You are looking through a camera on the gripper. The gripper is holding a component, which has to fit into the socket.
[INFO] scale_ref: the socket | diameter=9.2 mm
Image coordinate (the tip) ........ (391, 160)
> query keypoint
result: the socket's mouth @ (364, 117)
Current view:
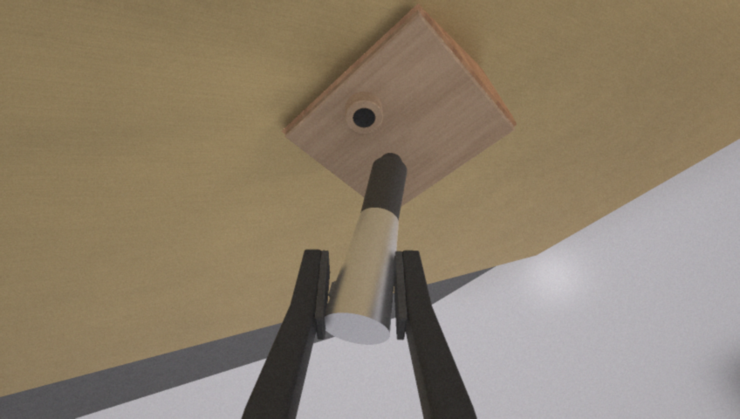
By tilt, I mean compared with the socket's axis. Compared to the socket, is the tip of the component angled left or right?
Right.

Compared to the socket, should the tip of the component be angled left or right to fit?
Left.

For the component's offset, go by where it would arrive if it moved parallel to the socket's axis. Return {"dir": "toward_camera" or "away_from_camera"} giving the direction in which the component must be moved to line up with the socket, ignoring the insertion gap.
{"dir": "toward_camera"}

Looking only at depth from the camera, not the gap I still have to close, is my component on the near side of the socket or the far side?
It's on the far side.

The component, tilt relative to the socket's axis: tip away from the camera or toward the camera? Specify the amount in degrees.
6 degrees toward

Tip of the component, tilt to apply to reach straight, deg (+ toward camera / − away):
-6°

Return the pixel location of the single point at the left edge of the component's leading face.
(381, 159)

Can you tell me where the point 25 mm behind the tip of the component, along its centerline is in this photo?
(381, 206)

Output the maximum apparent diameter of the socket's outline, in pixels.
23

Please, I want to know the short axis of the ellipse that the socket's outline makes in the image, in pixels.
20

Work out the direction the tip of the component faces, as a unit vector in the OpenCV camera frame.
[0.18, -0.76, 0.63]

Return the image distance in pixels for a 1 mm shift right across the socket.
2.5

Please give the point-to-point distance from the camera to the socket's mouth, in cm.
17.8 cm

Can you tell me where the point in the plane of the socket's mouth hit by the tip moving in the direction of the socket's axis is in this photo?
(389, 147)

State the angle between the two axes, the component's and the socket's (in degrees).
14
